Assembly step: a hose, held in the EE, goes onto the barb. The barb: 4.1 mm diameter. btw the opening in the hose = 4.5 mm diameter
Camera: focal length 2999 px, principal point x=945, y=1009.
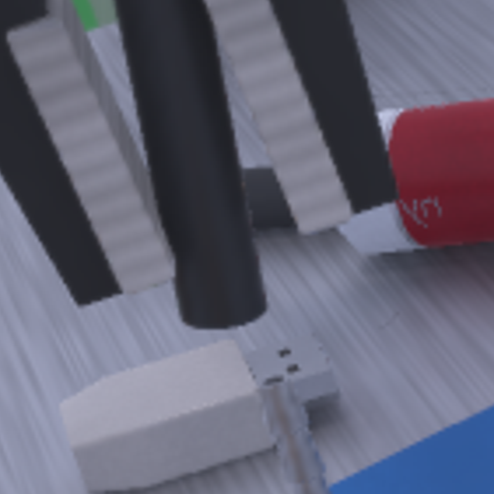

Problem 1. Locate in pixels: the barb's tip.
x=273, y=380
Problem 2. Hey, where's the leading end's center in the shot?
x=224, y=315
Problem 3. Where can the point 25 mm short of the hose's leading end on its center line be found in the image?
x=170, y=48
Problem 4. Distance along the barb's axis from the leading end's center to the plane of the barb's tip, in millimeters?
9 mm
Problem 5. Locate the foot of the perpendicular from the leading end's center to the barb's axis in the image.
x=244, y=294
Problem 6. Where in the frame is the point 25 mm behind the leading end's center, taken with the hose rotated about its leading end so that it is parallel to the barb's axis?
x=134, y=54
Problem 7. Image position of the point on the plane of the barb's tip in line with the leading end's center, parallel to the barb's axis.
x=254, y=401
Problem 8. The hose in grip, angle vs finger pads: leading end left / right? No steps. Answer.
left
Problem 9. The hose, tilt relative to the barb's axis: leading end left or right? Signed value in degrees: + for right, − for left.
-7.3
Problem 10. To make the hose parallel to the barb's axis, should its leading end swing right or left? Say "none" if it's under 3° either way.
right
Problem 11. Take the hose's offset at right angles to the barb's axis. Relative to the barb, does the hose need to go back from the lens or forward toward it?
Back from the lens, 4 mm.
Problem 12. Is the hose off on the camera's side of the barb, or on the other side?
the camera's side
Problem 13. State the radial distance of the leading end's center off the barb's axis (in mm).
5 mm
